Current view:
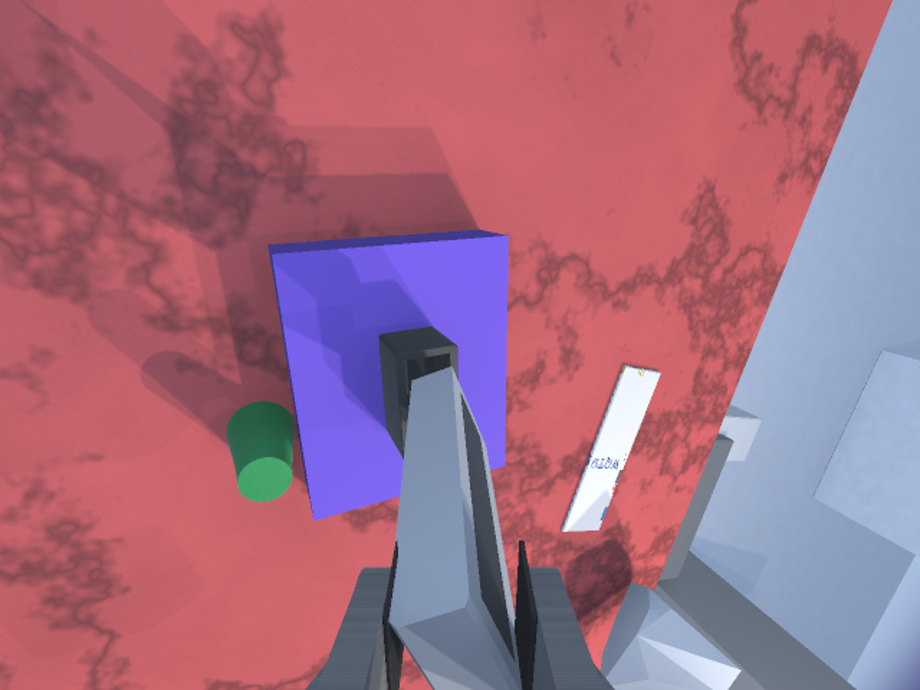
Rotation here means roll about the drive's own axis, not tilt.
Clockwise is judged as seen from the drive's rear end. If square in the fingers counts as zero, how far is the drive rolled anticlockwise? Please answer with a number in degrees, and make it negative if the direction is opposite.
21

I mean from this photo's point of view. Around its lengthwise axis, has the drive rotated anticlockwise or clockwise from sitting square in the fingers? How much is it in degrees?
21 deg anticlockwise

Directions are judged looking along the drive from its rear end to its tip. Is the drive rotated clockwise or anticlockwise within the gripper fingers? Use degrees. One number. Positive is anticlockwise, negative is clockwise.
21

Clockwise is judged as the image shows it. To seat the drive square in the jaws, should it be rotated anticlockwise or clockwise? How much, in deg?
21 deg clockwise
